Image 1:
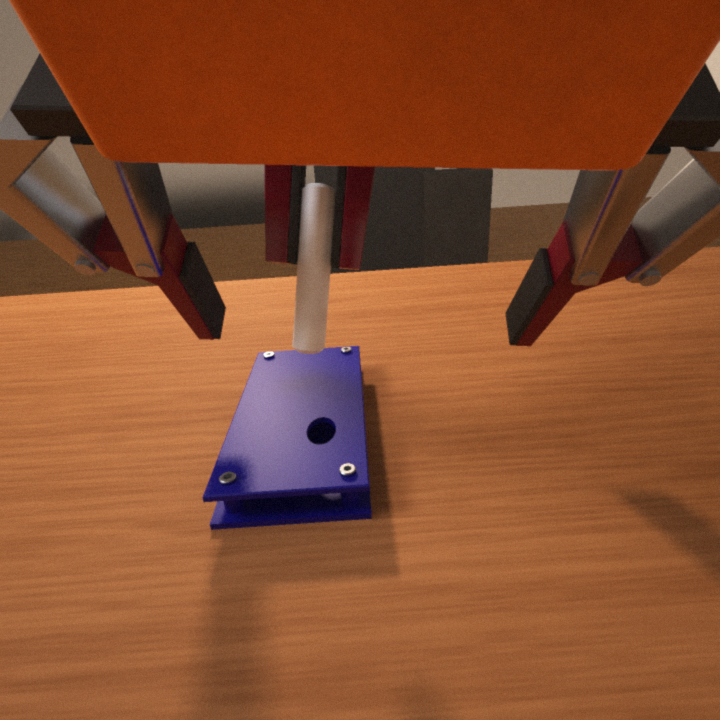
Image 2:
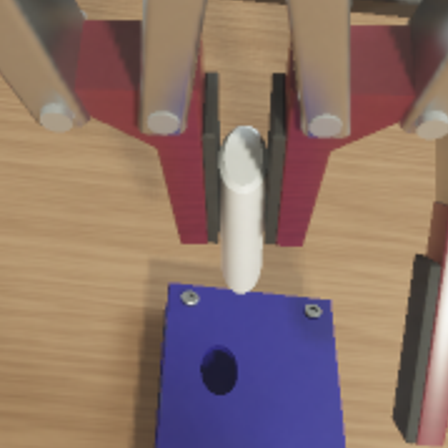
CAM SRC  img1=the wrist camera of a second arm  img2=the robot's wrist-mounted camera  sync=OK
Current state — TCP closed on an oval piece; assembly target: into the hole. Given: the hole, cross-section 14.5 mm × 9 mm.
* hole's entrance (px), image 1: (321, 430)
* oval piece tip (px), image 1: (308, 350)
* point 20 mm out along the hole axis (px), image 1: (314, 371)
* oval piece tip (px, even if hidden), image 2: (241, 265)
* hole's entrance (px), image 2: (219, 369)
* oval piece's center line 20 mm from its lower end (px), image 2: (242, 218)
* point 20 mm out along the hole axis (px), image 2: (232, 316)
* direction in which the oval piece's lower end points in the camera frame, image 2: [0.00, 0.44, 0.90]
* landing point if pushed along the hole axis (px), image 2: (220, 348)
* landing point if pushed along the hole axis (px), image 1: (319, 442)

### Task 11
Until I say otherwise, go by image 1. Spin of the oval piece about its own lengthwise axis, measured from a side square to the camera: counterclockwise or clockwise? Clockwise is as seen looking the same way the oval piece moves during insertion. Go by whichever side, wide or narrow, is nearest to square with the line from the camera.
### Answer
clockwise

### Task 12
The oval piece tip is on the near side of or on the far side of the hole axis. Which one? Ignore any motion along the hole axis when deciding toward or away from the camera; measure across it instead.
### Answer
near side

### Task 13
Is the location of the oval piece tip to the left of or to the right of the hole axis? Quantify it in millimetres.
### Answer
0.9 mm left

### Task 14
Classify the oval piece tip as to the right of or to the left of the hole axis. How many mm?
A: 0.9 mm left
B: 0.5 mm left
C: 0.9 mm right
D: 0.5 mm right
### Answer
A

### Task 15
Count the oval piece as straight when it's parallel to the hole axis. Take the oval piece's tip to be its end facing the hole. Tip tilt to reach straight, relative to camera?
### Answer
15.0° away from the camera.

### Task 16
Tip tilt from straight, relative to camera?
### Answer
15.0° toward the camera.

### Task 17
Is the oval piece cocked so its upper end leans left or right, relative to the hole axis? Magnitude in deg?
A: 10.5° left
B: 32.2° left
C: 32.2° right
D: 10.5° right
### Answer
D

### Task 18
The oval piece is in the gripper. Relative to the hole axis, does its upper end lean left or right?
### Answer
right

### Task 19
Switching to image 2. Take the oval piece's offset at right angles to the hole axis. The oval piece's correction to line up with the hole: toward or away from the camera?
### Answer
Toward

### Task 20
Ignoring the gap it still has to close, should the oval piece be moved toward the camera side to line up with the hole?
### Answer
Yes

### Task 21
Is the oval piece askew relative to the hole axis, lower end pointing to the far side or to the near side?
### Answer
far side
